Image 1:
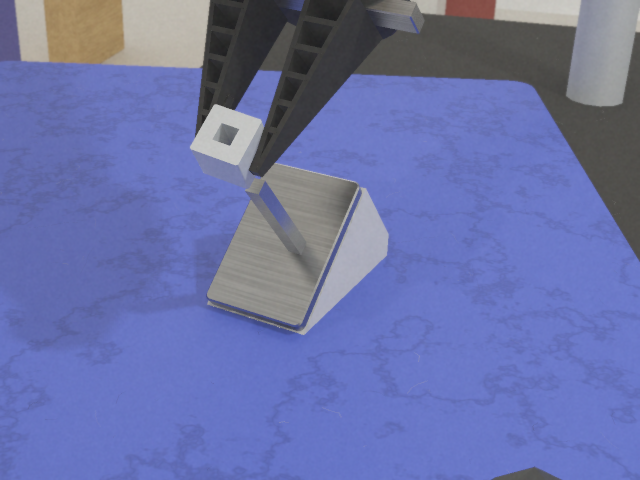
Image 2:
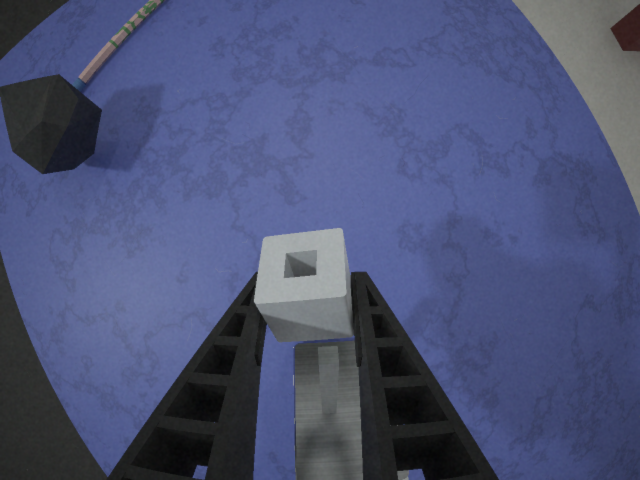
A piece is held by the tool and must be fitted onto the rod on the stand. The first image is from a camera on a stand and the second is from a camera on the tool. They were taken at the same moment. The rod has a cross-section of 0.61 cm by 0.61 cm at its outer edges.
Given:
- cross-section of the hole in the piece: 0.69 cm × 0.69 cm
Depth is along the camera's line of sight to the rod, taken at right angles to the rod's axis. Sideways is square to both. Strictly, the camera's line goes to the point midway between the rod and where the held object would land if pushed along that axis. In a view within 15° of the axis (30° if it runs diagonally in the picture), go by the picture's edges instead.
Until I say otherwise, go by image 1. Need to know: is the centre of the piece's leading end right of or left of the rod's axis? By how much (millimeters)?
Right, 0.2 mm
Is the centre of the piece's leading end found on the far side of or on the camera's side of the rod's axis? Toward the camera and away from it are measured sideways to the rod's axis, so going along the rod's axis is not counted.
Camera's side
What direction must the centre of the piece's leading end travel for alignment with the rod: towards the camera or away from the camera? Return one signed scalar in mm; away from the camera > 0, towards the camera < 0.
3.6
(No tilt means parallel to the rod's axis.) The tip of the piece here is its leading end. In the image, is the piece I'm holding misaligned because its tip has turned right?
No
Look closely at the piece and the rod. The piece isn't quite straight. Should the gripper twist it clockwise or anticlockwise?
anticlockwise
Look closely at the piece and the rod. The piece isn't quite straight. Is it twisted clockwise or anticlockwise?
clockwise
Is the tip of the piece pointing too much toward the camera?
No
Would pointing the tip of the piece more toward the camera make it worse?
No
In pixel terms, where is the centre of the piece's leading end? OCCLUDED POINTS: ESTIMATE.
[237, 159]
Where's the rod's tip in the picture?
[254, 185]
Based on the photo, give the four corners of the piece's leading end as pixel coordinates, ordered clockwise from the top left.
[226, 130], [272, 146], [248, 190], [202, 173]
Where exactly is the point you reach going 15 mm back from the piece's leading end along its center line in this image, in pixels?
[227, 137]
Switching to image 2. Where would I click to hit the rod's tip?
[328, 355]
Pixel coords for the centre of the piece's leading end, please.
[315, 307]
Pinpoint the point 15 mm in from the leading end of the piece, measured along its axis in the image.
[302, 270]
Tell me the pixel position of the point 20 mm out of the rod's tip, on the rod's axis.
[327, 321]
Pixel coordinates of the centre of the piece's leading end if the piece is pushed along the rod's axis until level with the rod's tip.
[318, 350]
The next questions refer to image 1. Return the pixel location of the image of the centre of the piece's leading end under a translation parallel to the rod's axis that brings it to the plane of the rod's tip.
[259, 191]
